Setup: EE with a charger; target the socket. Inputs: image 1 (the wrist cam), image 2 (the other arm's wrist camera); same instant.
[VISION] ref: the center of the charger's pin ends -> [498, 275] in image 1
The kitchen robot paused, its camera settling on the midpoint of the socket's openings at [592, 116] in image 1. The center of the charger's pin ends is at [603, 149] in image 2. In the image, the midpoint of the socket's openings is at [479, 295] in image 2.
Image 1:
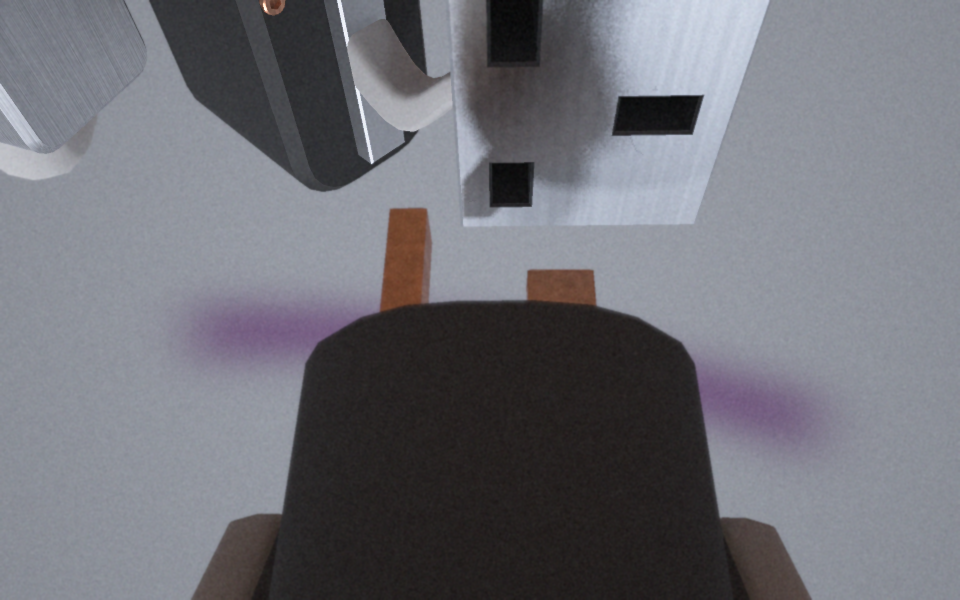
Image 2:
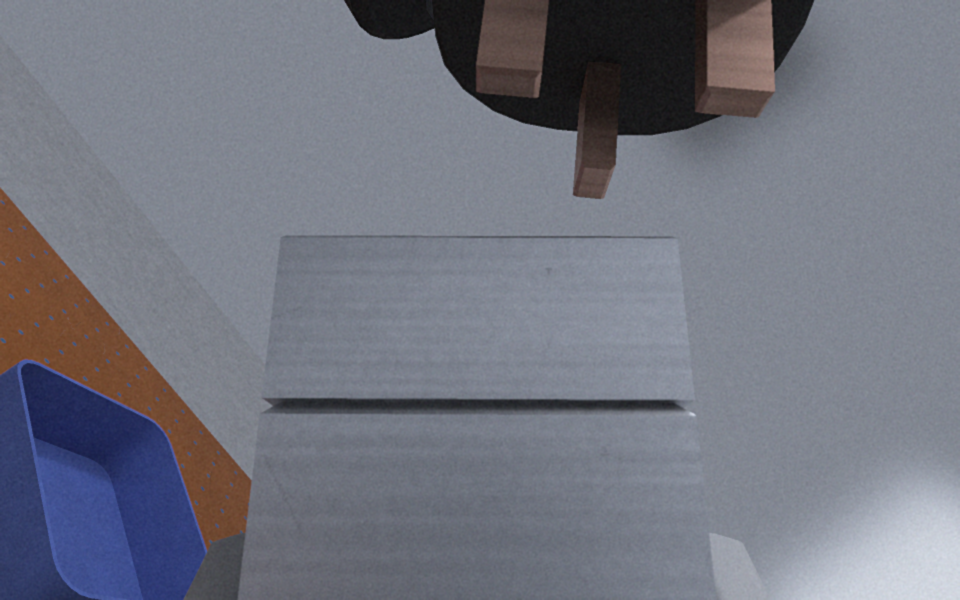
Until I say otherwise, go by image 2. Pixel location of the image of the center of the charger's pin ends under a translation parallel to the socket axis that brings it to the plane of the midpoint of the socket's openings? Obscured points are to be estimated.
[610, 256]
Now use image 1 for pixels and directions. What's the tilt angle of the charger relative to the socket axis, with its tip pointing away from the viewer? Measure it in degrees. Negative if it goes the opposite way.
-6
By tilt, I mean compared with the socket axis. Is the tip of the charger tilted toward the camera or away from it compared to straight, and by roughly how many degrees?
Toward the camera, 6°
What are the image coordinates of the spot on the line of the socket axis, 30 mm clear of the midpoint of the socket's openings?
[622, 326]
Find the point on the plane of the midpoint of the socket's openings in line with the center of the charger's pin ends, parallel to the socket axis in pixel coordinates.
[497, 200]
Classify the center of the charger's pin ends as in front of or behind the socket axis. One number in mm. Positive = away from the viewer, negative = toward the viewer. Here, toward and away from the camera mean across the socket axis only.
+12.5
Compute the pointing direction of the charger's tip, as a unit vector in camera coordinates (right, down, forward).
[0.01, -0.87, 0.50]
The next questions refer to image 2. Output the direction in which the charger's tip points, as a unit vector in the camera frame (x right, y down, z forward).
[-0.11, 0.93, -0.34]
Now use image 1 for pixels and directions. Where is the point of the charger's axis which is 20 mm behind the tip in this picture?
[498, 430]
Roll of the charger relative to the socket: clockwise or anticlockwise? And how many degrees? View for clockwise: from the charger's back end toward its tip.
0 degrees
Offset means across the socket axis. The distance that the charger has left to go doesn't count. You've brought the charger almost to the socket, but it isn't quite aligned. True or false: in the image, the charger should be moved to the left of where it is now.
False
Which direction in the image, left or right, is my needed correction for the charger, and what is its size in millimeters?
Right, 12.6 mm
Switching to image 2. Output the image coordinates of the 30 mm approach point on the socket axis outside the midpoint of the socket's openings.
[480, 88]
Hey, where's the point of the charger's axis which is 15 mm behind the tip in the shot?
[609, 40]
